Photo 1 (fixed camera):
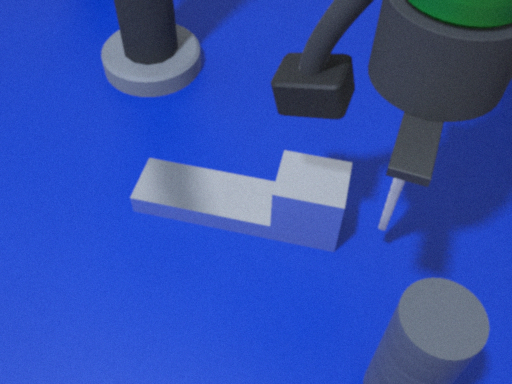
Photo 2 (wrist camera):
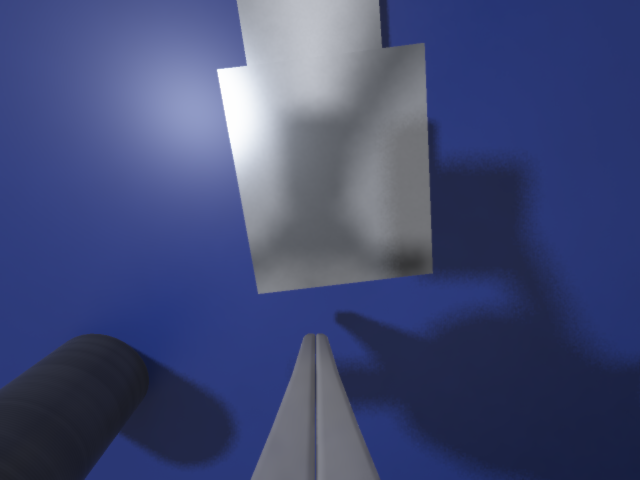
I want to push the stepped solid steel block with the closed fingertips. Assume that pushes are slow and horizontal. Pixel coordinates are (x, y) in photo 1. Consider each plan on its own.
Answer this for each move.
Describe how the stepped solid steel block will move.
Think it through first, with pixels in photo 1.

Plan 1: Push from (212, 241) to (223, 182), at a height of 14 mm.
Center of mass: (266, 199)
Looking along the push, its line passes 34 mm left of the center of mass.
Pushing on the left turns it clockwise.
Answer: It slides, and turns clockwise by about 25° (seen from above).

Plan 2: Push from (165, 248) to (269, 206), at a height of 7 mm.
Center of mass: (266, 199)
Looking along the push, its line passes 2 mm left of the center of mass.
The fingertip meets that side 50° from head-on, so it slides along it, and the force ends up left of the center of mass.
That turns it clockwise.
Answer: It slides, and turns clockwise by about 15° (seen from above).
